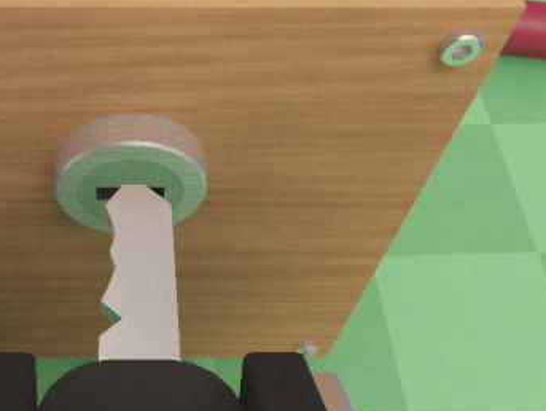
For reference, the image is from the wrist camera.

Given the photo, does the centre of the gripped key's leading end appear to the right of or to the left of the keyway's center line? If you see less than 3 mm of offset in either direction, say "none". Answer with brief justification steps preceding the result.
Leading end at [133, 191], keyway at [130, 193]
Gap along the axis ≈ 6.6 mm
Pushed straight in, it lands at [132, 149]
Its miss has a component of 3.1 px to the right
Scale that way ≈ 7.49 px/mm
Offset = 3.1 / 7.49 = 0.4 mm
Answer: none
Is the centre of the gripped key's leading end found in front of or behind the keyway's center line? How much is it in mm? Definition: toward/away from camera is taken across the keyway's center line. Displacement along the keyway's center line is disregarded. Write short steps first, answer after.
Leading end at [133, 191], keyway at [130, 193]
Gap along the axis ≈ 6.6 mm
Pushed straight in, it lands at [132, 149]
Its miss has a component of 43.2 px toward the viewer
Scale that way ≈ 4.65 px/mm
Offset = 43.2 / 4.65 = 9.3 mm
Answer: 9.3 mm in front
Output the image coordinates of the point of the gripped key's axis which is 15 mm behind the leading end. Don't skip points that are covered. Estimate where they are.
[136, 296]
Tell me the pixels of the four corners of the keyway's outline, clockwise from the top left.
[96, 186], [164, 186], [163, 199], [96, 199]
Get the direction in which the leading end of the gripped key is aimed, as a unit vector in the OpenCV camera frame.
[0.00, -0.86, 0.51]
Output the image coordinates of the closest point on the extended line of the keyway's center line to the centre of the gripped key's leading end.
[131, 232]
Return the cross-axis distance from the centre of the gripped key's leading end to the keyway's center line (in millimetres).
9.3
